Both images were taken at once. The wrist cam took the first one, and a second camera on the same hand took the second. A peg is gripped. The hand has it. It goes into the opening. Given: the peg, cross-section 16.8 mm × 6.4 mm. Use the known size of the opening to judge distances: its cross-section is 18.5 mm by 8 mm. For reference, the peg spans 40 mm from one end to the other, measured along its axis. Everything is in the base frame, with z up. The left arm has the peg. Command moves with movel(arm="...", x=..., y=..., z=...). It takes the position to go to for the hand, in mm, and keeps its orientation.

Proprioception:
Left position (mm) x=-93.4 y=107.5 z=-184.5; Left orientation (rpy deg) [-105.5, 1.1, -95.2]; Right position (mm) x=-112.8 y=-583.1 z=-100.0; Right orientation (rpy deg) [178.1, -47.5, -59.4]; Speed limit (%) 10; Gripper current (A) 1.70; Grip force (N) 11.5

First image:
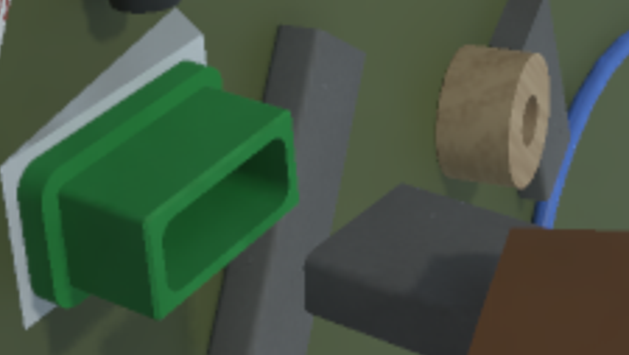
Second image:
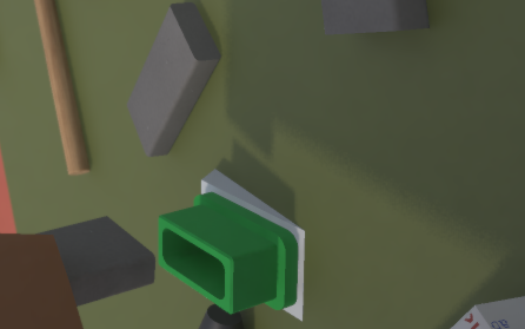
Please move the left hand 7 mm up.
movel(arm="left", x=-93.4, y=107.5, z=-177.5)
